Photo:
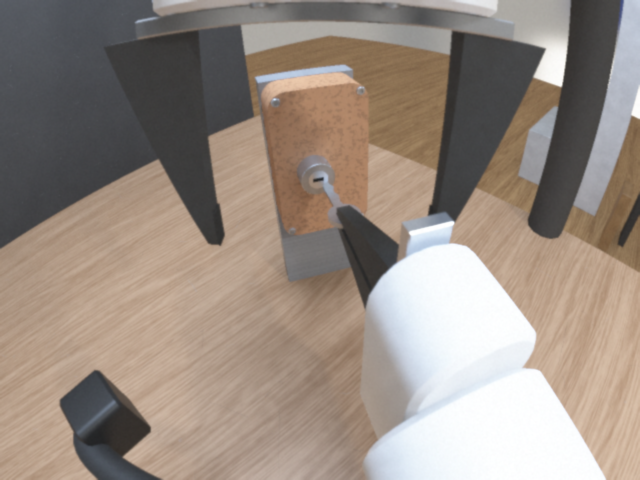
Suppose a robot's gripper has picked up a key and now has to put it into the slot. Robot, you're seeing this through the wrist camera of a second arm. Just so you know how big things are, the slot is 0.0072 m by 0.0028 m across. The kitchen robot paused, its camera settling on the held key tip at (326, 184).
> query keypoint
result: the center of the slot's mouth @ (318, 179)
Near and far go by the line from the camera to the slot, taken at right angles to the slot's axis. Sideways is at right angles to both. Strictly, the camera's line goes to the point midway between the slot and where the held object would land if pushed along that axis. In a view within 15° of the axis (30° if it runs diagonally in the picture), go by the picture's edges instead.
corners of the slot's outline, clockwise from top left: (312, 178), (323, 176), (324, 180), (313, 182)
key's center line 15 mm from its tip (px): (333, 196)
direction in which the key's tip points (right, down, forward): [-0.27, -0.62, 0.74]
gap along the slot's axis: 0 mm
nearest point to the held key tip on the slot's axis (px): (318, 179)
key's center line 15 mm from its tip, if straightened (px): (333, 196)
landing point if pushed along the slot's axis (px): (326, 183)
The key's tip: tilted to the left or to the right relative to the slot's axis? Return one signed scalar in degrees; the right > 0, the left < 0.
0
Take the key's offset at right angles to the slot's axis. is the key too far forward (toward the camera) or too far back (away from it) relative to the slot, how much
too far back, 6 mm
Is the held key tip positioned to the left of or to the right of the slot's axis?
right
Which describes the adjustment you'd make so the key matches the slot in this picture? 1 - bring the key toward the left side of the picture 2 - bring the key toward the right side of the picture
1
